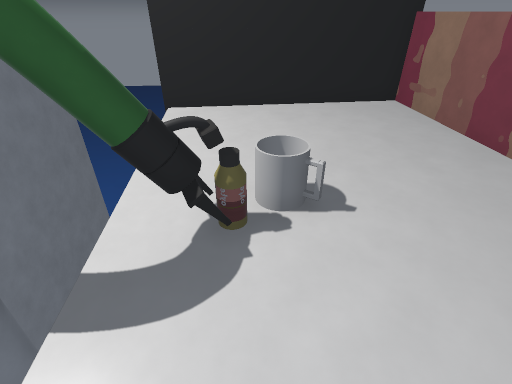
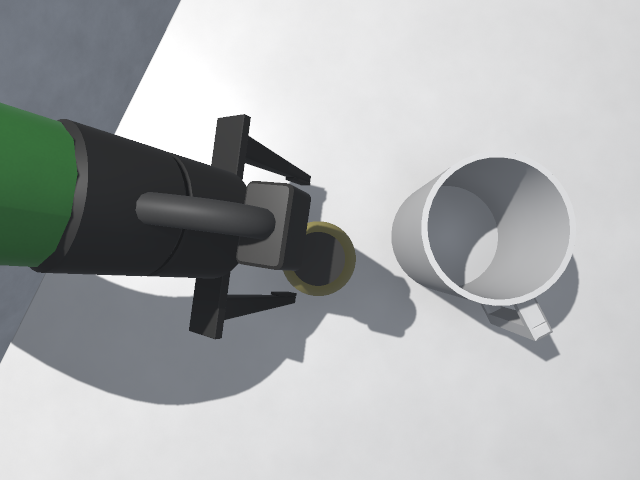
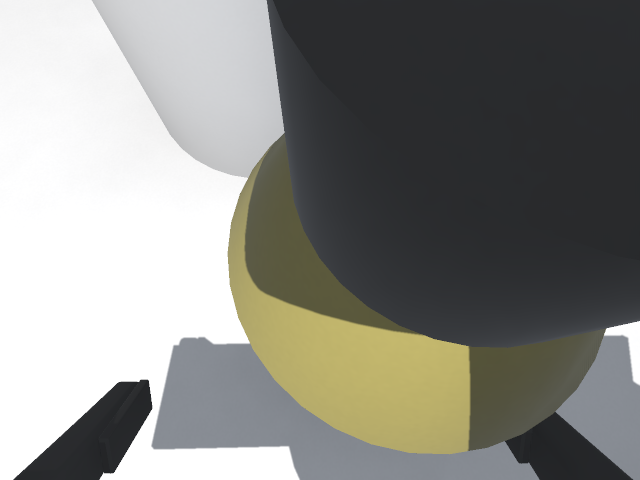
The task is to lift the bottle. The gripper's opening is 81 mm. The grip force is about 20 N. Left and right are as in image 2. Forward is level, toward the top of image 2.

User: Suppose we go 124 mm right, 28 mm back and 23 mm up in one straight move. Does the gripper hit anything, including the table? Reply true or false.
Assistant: true
